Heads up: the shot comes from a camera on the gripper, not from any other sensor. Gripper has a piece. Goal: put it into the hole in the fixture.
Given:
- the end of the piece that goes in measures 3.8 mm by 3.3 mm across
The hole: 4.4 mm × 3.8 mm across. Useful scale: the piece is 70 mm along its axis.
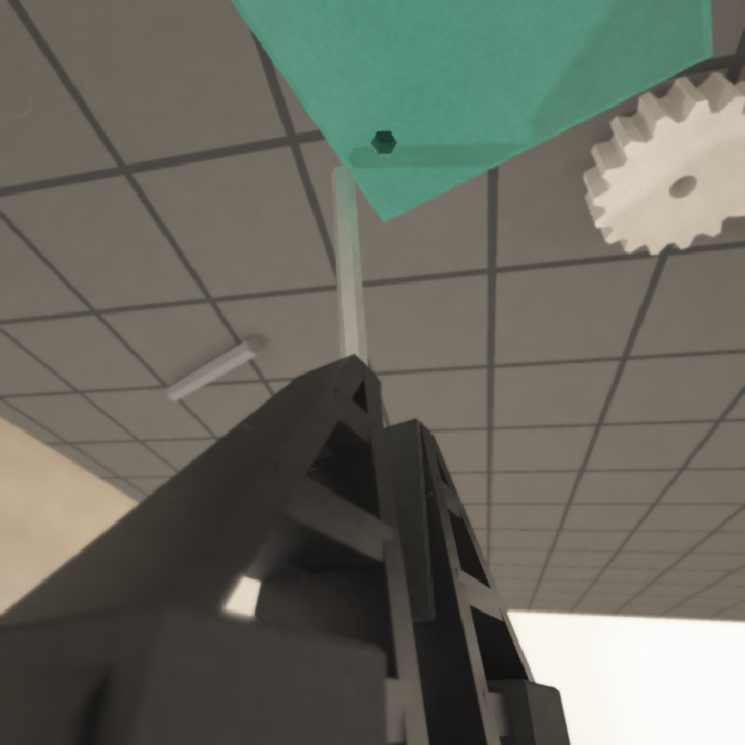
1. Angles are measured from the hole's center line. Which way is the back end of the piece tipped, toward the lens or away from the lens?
Away from the lens
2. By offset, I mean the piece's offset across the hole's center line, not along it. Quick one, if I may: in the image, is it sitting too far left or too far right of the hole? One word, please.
left
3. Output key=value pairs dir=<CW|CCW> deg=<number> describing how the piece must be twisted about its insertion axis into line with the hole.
dir=CW deg=6
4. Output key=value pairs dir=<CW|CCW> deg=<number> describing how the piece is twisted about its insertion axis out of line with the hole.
dir=CCW deg=6
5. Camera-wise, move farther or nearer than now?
Nearer
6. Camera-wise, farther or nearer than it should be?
Farther
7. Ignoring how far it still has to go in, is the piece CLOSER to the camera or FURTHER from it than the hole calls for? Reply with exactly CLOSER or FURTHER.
FURTHER
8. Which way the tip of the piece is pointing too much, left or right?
It points too much to the left.
